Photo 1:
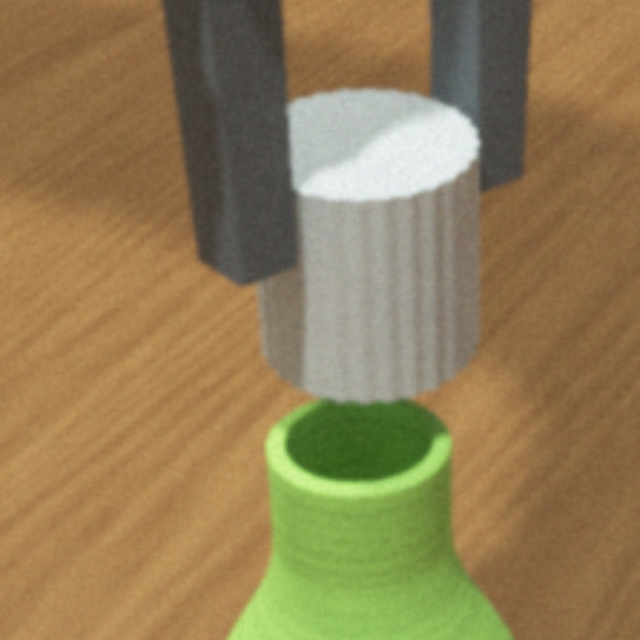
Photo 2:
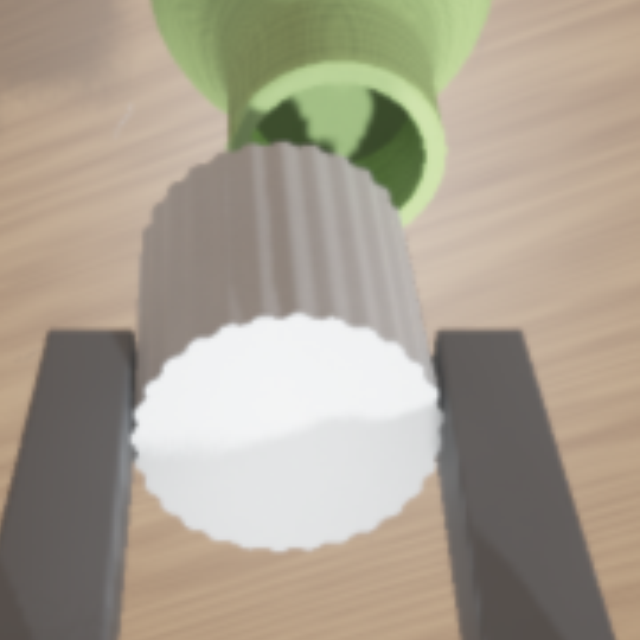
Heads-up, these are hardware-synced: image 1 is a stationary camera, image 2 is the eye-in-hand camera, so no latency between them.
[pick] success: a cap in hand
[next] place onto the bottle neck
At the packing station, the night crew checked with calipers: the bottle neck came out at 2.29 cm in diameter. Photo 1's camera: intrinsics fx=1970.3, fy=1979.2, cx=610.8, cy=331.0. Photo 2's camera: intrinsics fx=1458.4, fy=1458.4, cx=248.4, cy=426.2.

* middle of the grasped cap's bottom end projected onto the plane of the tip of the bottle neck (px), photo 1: (372, 402)
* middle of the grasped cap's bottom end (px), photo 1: (370, 339)
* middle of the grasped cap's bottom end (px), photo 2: (273, 260)
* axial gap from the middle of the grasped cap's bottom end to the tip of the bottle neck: 9.5 mm

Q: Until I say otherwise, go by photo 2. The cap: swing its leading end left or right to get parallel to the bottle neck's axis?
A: right
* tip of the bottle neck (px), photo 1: (359, 439)
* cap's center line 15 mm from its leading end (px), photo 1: (366, 237)

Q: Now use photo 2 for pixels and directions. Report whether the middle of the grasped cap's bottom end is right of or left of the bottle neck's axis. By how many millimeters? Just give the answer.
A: left, 6.9 mm

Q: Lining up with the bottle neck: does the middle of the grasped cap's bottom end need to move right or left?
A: right
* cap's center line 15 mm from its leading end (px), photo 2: (280, 349)
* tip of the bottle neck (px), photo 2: (336, 162)
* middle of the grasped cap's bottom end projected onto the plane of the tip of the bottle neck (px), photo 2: (272, 206)
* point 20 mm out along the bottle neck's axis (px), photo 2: (345, 279)

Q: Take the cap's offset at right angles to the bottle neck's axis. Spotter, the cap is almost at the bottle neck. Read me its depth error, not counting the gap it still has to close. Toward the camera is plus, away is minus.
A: -5.1 mm

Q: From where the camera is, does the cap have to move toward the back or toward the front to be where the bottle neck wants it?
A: front

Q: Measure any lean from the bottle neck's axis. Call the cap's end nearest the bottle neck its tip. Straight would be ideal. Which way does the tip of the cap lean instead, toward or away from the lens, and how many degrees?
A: Away from the lens, 2°

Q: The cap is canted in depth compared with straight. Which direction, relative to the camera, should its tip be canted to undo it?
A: Toward the camera

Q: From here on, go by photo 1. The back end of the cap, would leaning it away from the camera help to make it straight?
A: Yes

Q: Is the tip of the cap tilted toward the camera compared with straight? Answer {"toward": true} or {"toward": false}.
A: {"toward": false}

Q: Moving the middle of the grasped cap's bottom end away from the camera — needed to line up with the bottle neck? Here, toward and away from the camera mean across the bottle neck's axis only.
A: no

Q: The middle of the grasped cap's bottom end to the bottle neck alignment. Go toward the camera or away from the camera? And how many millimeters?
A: toward, 8.4 mm

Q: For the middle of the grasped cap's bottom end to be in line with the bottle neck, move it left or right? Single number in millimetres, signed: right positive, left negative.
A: -1.9

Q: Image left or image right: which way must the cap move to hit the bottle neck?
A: Image left
